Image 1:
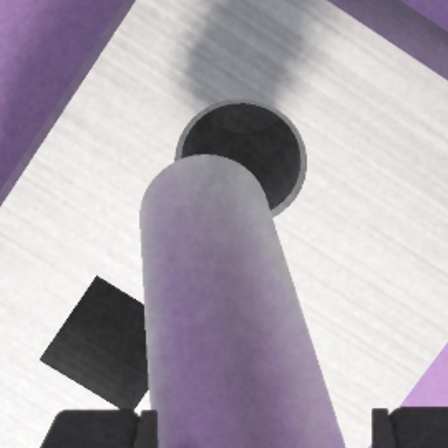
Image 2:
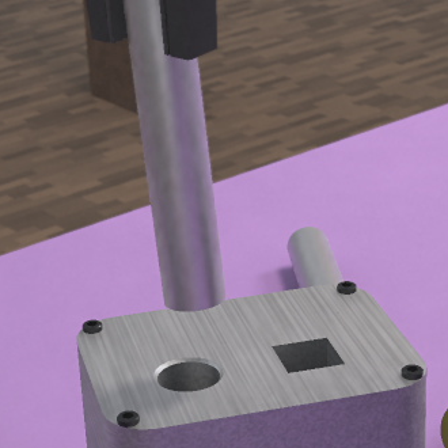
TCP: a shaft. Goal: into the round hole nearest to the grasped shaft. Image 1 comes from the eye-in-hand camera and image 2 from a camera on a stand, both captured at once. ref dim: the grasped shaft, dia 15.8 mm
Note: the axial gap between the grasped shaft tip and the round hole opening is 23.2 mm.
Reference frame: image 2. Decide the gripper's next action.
Tilt the shaft's rear end 3.7° right and 4.3° toward the camera, pivoting on its tip. Move the shaft 0.3 cm left and 0.3 cm away from the camera. Then slide it straight in.
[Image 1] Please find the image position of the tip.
[204, 216]
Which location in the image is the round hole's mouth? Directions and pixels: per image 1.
[240, 163]
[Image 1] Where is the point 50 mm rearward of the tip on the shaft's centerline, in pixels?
[238, 399]
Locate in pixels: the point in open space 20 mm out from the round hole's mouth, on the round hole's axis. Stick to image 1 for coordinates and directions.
[238, 209]
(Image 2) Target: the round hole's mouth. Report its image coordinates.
[188, 374]
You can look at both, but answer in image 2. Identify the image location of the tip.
[195, 299]
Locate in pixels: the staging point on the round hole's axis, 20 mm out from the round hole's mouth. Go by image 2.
[184, 305]
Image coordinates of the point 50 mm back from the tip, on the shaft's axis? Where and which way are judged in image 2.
[170, 108]
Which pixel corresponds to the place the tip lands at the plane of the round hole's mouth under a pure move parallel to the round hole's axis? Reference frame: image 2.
[199, 379]
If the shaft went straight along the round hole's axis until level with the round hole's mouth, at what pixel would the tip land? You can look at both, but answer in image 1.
[210, 161]
